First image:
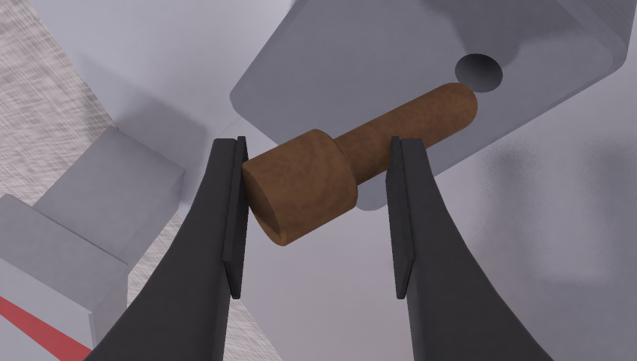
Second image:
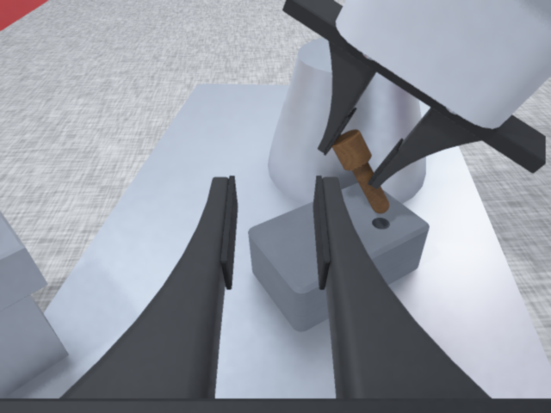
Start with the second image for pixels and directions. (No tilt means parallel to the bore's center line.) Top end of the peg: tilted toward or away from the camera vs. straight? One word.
away
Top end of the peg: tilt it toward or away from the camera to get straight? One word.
toward
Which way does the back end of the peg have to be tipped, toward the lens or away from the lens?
Toward the lens
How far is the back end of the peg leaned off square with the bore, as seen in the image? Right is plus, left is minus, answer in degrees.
-32°
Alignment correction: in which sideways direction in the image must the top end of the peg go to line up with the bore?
Right
